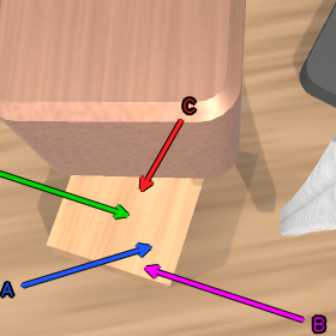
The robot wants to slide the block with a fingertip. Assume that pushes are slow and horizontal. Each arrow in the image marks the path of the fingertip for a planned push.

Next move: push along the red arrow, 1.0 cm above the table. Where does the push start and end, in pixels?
From [180, 121] to [142, 188]

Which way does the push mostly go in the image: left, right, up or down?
down

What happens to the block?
It slides along with almost no turn.
